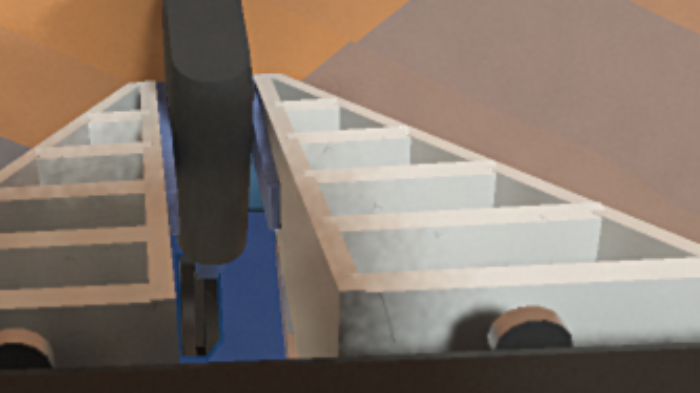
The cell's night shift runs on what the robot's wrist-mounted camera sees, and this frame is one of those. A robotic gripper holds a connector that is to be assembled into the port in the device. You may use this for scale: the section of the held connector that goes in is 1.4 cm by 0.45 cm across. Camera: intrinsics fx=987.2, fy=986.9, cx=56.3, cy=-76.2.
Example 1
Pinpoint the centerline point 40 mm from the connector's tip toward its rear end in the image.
(206, 60)
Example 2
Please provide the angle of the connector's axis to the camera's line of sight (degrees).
27.5°
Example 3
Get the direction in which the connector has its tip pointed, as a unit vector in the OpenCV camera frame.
[0.11, 0.70, 0.70]
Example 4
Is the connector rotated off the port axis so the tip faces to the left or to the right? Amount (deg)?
left, 1.1°
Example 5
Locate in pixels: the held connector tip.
(207, 231)
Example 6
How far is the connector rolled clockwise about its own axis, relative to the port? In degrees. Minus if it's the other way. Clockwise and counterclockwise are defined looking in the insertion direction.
-3.9
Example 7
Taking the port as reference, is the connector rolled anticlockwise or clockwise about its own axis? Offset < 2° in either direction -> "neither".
anticlockwise
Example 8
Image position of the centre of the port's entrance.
(199, 304)
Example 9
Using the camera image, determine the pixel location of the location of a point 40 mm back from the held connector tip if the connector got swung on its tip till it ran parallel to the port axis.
(198, 49)
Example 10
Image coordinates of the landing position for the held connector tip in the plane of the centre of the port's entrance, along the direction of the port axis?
(209, 261)
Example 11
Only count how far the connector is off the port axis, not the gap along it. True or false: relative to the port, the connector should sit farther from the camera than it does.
False
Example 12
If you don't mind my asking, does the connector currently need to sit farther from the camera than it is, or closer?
closer
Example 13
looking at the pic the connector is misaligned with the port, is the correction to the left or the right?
to the left
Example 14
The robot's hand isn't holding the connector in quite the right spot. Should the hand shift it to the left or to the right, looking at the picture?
It should shift it to the left.
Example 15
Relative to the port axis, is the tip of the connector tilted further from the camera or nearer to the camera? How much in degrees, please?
further, 2.4°
